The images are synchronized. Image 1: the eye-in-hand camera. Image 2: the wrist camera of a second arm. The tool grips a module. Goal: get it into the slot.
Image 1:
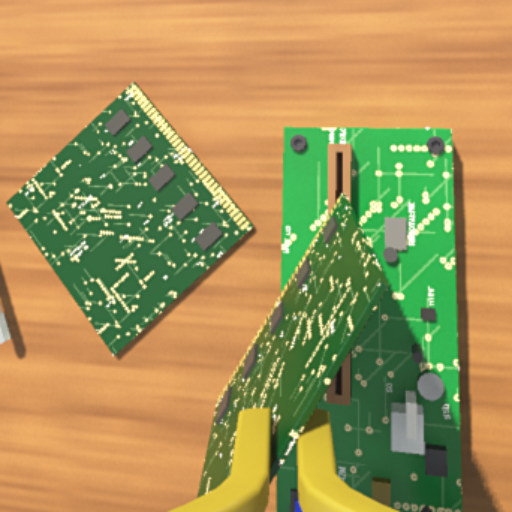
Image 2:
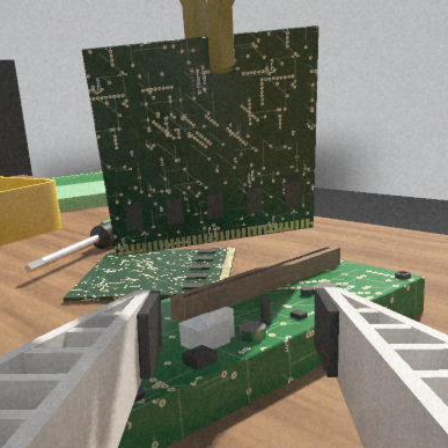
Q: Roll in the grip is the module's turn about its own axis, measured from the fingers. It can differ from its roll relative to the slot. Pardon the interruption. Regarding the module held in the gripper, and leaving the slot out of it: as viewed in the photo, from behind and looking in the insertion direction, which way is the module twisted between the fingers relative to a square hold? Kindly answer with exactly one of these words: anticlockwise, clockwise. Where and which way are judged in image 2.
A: clockwise

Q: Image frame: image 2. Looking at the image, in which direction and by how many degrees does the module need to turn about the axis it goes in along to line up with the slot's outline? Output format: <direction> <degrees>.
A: counterclockwise 31

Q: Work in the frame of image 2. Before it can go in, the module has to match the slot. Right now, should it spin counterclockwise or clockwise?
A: counterclockwise

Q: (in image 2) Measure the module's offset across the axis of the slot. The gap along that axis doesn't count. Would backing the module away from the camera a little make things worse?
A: Yes

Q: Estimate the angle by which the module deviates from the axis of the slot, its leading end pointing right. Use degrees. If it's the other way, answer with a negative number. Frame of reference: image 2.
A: -1

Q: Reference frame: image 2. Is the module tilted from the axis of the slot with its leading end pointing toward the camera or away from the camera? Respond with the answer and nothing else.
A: away

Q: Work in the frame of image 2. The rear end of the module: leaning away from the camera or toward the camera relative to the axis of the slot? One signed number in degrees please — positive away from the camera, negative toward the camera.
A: -14
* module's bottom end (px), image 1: [281, 296]
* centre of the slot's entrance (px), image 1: [338, 269]
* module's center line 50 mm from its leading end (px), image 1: [280, 395]
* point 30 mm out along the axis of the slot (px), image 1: [328, 291]
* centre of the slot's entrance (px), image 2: [263, 269]
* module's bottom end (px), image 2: [216, 241]
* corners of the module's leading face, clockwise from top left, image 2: [120, 254], [308, 226], [309, 228], [120, 256]
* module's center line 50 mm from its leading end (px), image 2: [207, 102]
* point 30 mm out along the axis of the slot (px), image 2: [260, 184]
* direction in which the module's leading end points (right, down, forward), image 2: [0.06, 0.85, 0.52]
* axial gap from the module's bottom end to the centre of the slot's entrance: 10 mm
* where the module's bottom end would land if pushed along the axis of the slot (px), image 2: [218, 266]
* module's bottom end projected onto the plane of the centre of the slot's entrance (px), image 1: [287, 289]

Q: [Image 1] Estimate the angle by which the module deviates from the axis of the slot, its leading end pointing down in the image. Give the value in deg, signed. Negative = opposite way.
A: -9
